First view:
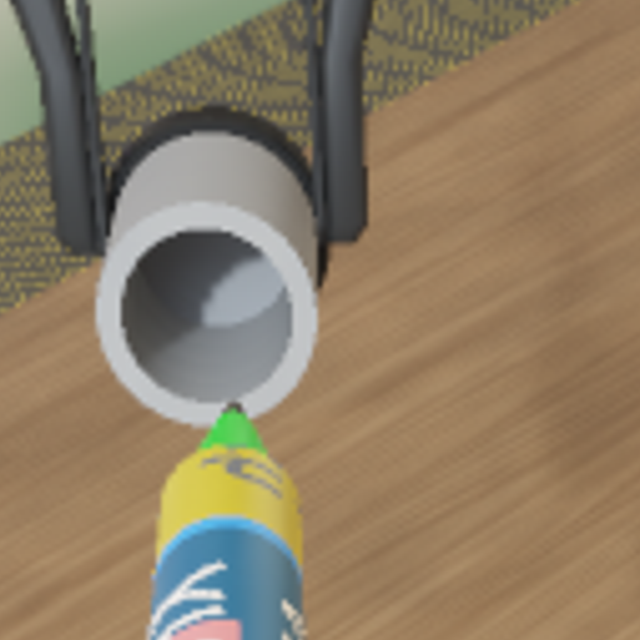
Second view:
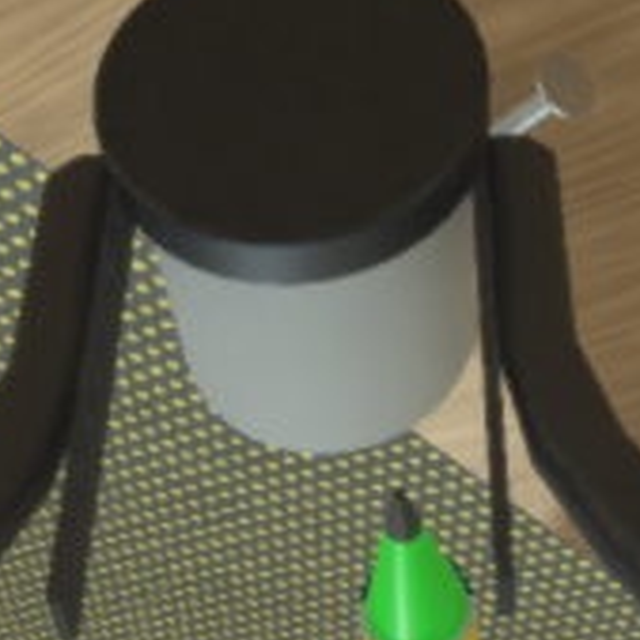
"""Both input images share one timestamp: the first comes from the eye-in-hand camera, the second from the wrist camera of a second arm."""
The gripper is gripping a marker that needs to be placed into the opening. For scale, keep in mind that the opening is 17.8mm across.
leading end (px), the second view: [398, 495]
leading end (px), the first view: [234, 405]
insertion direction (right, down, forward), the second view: [-0.02, -0.63, -0.77]
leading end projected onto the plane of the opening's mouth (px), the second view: [378, 332]

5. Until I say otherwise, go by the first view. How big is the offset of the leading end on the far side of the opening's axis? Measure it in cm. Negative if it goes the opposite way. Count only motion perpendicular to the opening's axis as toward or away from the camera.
-0.2

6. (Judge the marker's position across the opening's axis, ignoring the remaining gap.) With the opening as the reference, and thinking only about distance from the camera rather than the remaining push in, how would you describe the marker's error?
Closer to the camera than the target
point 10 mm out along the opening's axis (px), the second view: [340, 384]
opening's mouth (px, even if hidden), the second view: [330, 321]
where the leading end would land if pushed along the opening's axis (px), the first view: [242, 304]
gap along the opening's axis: 2.9 cm

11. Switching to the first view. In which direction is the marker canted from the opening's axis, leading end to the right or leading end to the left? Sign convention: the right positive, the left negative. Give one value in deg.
-1
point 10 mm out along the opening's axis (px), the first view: [203, 351]
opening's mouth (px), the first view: [206, 317]
